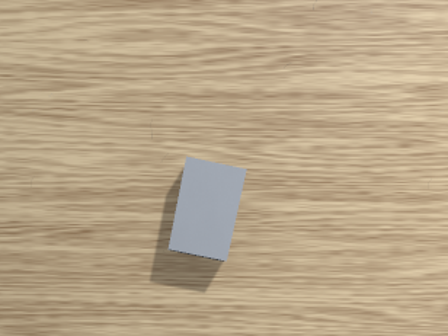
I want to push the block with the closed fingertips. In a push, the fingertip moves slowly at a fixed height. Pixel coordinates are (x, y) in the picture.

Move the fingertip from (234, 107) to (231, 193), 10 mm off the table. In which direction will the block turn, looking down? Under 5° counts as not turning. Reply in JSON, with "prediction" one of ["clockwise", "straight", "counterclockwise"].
{"prediction": "clockwise"}
